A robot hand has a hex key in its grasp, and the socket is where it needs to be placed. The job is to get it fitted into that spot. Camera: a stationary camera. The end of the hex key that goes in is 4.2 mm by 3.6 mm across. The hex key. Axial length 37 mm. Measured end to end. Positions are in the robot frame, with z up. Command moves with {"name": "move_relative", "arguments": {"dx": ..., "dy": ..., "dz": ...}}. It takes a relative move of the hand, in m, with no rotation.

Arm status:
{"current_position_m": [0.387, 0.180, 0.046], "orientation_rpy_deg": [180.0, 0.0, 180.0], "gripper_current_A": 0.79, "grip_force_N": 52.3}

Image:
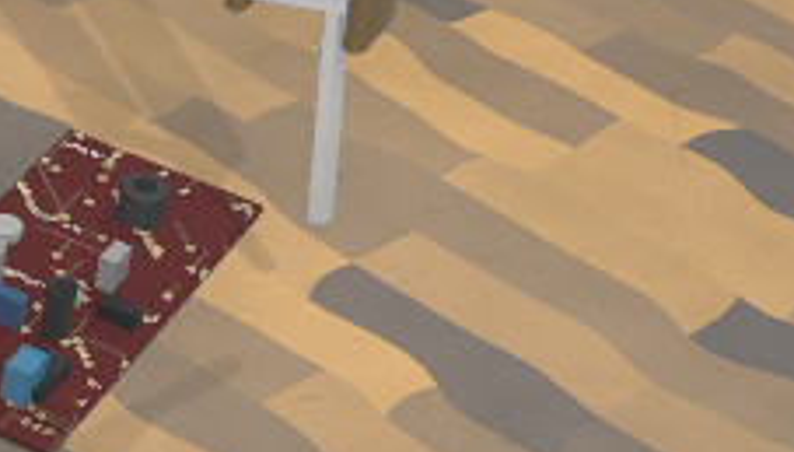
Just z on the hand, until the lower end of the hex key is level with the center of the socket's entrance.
{"name": "move_relative", "arguments": {"dx": 0.000, "dy": 0.000, "dz": -0.009}}
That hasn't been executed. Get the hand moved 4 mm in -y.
{"name": "move_relative", "arguments": {"dx": 0.000, "dy": -0.004, "dz": 0.000}}
